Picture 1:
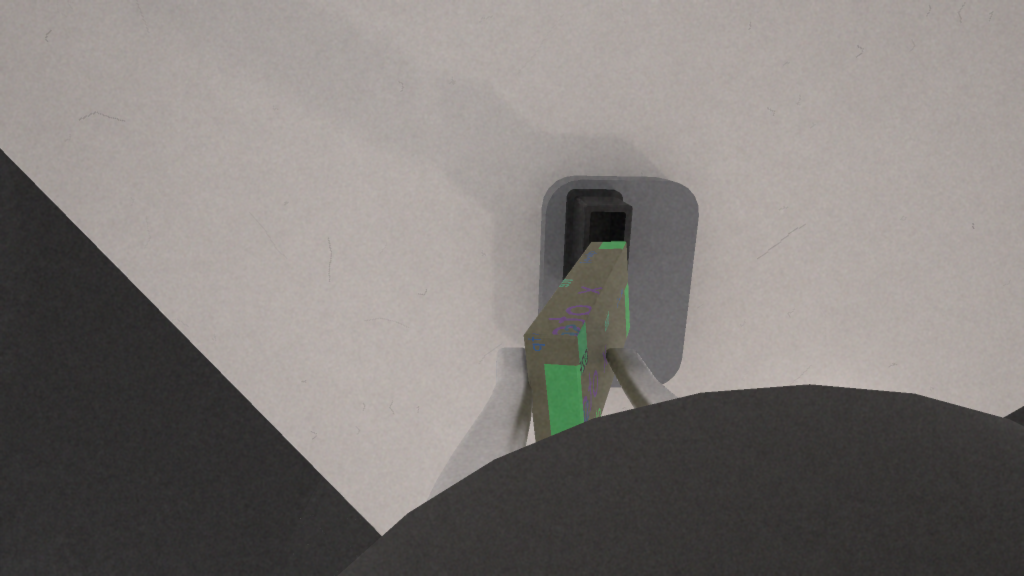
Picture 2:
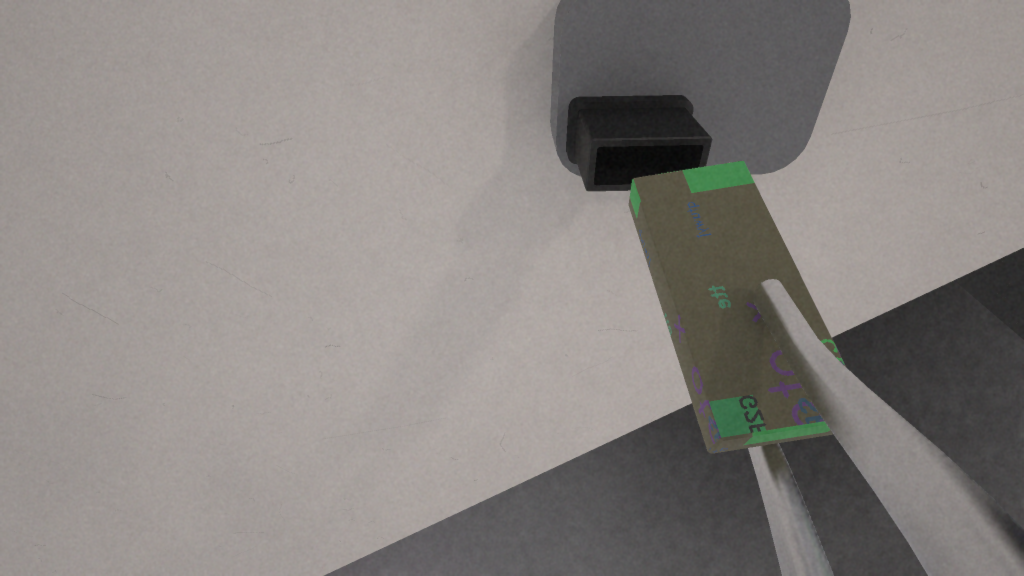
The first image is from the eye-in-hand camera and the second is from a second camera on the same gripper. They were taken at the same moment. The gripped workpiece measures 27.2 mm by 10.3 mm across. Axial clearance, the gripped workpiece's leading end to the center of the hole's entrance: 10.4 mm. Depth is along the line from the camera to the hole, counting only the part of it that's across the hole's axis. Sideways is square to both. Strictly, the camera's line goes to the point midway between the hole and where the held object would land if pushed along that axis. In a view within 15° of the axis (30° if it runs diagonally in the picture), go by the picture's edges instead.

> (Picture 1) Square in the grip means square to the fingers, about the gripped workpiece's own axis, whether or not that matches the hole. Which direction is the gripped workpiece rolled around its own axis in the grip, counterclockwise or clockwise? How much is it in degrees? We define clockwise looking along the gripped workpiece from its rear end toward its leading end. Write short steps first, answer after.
Across its leading end, its midline runs from (595, 285) to (626, 285)
Square in the fingers, that would run from (595, 283) to (626, 287)
So it's rolled about 8° counterclockwise
So: 8 degrees counterclockwise
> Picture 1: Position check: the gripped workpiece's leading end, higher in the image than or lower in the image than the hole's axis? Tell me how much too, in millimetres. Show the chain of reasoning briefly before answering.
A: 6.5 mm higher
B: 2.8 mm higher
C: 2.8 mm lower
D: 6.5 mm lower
Leading end at (610, 285), hole at (605, 256)
Gap along the axis ≈ 10.4 mm
Pushed straight in, it lands at (604, 276)
Its miss has a component of 20.2 px toward the bottom of the picture
Scale that way ≈ 3.11 px/mm
Offset = 20.2 / 3.11 = 6.5 mm
So: D
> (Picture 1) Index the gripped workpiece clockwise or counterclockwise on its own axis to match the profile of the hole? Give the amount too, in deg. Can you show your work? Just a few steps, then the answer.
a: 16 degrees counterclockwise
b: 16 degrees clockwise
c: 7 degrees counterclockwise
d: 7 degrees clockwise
Across its leading end, its midline runs from (595, 285) to (626, 285)
Matched to the hole, that would run from (595, 283) to (626, 287)
So it's rolled about 7° counterclockwise
So: d
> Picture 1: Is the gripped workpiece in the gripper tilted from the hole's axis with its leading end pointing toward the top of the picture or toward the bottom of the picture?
Up
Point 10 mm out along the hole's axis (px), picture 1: (611, 264)
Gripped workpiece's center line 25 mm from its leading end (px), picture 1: (594, 319)
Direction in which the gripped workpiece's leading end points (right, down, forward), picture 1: [0.33, -0.35, 0.88]
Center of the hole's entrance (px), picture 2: (647, 165)
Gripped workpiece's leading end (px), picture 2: (683, 182)
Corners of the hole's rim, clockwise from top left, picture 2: (597, 146), (704, 144), (695, 183), (593, 185)
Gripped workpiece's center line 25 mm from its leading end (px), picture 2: (717, 265)
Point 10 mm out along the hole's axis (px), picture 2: (657, 182)
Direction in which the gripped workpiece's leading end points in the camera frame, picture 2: [-0.13, -0.84, 0.52]
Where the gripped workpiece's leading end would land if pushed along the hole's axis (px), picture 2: (672, 164)
